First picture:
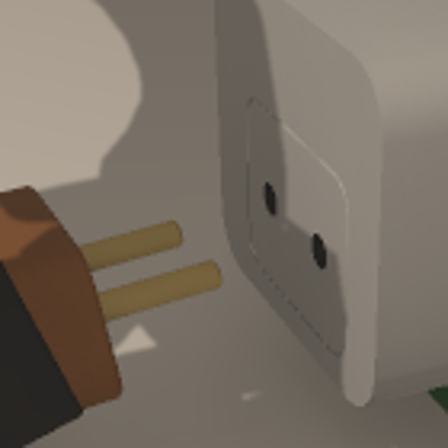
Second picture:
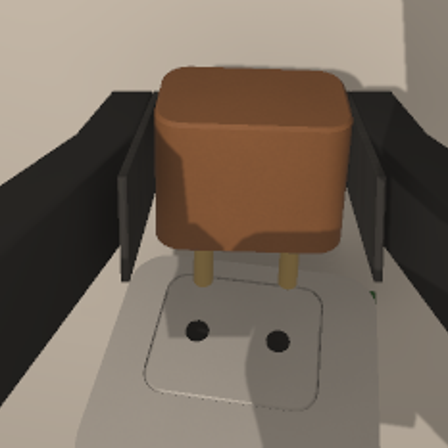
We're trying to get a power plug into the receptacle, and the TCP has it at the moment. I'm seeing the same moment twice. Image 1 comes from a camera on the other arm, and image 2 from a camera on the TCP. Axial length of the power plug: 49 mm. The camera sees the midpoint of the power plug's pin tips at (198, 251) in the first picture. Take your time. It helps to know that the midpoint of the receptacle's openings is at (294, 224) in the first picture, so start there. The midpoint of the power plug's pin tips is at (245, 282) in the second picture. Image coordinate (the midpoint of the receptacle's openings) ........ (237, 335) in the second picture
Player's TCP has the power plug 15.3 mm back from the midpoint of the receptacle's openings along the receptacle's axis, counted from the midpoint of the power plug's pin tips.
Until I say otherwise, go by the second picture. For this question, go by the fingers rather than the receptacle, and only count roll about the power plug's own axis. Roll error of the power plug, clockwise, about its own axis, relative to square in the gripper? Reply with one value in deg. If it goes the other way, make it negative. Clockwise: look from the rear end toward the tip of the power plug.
0
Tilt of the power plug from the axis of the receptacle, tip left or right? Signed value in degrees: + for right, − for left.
-2
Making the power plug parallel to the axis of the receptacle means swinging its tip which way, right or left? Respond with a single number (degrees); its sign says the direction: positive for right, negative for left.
2
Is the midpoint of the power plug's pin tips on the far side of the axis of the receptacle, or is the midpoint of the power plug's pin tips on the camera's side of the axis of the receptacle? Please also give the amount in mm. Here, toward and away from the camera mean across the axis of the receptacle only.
far side, 2.2 mm
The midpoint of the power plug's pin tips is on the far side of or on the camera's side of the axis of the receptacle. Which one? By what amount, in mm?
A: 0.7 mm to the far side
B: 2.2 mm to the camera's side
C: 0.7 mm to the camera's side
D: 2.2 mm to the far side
D
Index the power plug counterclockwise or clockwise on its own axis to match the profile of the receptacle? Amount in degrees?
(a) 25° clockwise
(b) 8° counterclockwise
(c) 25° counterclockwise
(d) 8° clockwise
d
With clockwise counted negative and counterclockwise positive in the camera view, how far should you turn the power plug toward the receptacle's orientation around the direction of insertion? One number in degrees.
-8°
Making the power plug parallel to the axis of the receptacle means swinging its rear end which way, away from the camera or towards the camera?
towards
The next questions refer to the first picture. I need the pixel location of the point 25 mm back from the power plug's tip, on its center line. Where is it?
(34, 299)
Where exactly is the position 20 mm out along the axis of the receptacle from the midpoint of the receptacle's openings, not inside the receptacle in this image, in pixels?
(170, 247)
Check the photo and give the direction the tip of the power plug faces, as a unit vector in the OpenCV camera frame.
[0.86, -0.32, 0.39]
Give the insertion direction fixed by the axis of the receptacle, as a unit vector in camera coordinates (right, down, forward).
[0.85, -0.23, 0.47]
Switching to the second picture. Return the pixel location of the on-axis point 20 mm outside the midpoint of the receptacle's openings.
(237, 276)
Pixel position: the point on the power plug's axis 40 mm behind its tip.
(252, 131)
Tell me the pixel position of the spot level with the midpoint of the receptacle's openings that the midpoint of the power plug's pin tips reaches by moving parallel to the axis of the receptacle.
(245, 327)
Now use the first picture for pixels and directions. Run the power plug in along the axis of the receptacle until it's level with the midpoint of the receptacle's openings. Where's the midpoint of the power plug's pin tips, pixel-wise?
(290, 234)
